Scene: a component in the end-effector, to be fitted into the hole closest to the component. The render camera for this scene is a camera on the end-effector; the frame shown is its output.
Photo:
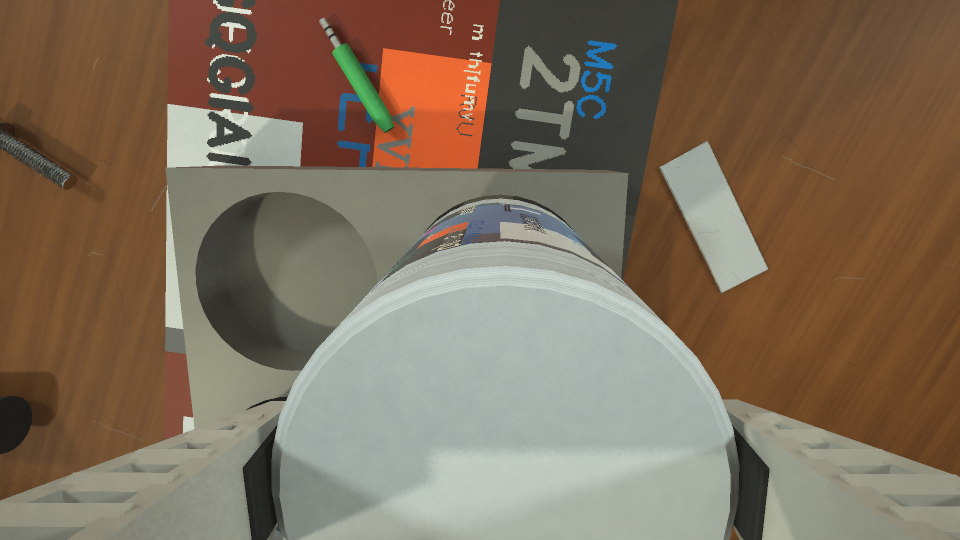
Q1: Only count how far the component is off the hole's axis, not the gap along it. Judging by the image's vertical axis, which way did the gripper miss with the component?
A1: Up
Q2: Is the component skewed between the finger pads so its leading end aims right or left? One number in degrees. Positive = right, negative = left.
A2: 0
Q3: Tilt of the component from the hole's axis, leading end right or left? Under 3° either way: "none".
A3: none
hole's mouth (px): (499, 288)
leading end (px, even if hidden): (499, 294)
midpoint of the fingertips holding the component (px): (501, 435)
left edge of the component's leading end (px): (410, 293)
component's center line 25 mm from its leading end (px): (499, 316)
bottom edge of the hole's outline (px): (498, 375)
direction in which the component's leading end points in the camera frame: [0.03, -0.21, 0.98]
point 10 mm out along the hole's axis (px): (499, 295)
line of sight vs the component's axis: 15°
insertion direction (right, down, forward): [0.03, -0.21, 0.98]
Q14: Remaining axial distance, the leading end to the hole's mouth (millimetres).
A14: Can't tell exactly from nearly end-on: about 22 to 45 mm. A side view would settle it.
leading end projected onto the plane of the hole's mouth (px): (499, 276)
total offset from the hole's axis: 4.9 mm
